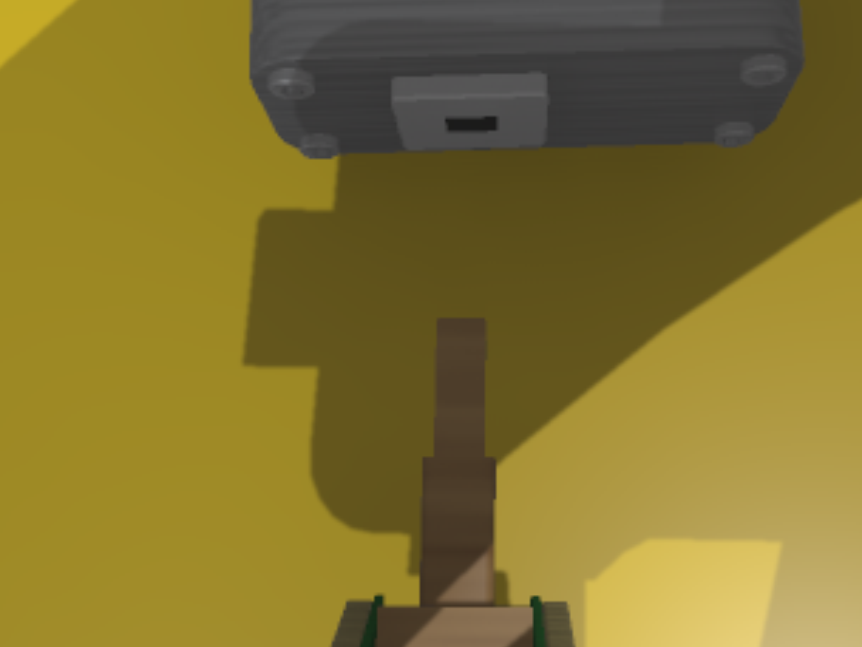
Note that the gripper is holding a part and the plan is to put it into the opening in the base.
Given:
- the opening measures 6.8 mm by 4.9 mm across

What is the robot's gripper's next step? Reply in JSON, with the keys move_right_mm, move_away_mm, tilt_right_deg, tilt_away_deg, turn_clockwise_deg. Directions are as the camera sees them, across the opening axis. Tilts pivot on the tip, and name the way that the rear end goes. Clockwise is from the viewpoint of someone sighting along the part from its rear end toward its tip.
{"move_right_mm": 1.9, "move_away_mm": 5.1, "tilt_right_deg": 2, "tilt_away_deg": 0, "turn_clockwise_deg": -1}
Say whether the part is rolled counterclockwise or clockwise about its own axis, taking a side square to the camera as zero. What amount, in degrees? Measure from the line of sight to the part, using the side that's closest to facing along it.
Hard to tell from this view: somewhere between 3° clockwise and 25° counterclockwise. I'd look again from closer, or from another side.
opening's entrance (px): x=471, y=124
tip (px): x=461, y=321
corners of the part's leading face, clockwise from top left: x=436, y=317, x=485, y=318, x=486, y=325, x=438, y=324
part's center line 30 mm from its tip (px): x=457, y=571
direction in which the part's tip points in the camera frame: [0.01, -0.98, 0.20]
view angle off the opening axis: 68°
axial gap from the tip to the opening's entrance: 27.5 mm
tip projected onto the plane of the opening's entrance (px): x=456, y=109
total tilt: 2°
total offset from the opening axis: 5.4 mm
